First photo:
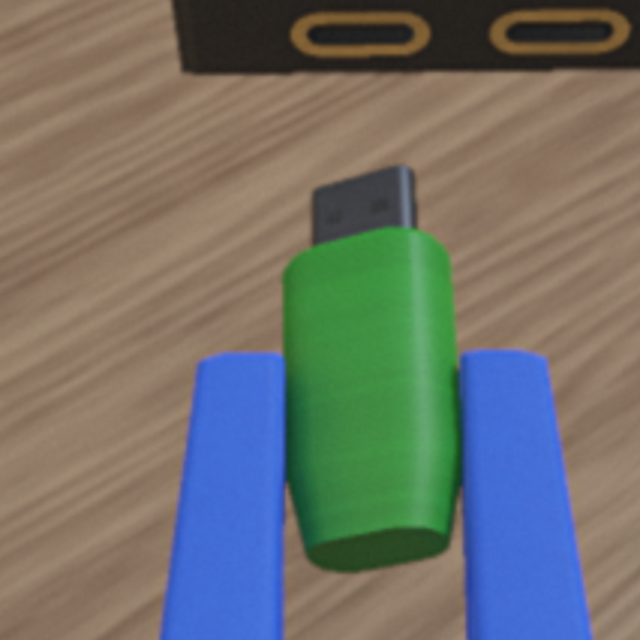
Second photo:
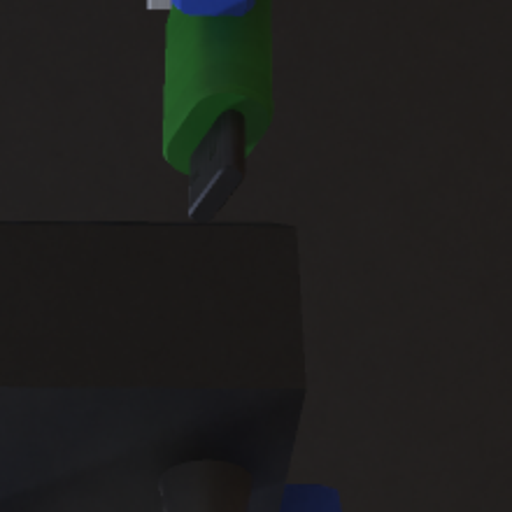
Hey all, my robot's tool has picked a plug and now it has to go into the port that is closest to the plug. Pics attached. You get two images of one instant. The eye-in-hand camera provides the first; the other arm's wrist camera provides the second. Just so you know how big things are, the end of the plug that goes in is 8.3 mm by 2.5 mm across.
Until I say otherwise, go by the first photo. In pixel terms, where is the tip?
(362, 182)
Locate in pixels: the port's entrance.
(360, 34)
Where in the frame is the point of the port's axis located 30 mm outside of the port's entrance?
(363, 371)
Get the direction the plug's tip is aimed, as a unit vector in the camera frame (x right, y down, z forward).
[-0.03, -0.87, 0.49]
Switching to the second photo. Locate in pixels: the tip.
(216, 196)
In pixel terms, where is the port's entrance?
(202, 316)
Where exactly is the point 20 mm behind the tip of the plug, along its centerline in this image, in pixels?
(217, 35)
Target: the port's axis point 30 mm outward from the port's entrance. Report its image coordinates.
(196, 54)
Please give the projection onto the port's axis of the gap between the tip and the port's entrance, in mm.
13.0 mm
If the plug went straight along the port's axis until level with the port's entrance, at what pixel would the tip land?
(219, 316)
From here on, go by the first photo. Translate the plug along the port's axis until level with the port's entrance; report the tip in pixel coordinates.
(360, 46)
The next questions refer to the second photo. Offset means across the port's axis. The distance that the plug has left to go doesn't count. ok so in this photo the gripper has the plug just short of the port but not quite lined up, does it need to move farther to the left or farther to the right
farther to the left
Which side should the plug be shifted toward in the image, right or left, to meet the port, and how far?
Left, 1.5 mm
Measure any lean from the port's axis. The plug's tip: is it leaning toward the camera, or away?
toward
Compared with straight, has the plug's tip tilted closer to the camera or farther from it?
Closer to the camera.
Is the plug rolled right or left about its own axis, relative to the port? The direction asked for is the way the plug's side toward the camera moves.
Right
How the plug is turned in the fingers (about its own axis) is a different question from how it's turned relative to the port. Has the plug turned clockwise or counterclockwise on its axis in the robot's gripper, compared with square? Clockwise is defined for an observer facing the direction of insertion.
Counterclockwise
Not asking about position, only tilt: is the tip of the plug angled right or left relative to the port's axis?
Left
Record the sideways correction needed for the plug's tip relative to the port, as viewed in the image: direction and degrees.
Right, 2°
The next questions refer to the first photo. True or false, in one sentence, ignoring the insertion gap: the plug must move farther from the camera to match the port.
False, it must not move farther from the camera.
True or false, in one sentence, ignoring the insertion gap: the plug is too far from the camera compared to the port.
True, it is too far from the camera.
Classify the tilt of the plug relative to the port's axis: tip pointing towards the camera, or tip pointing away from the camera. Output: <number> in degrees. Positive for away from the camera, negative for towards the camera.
-2
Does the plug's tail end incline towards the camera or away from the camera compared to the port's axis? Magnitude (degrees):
Away, 2 degrees
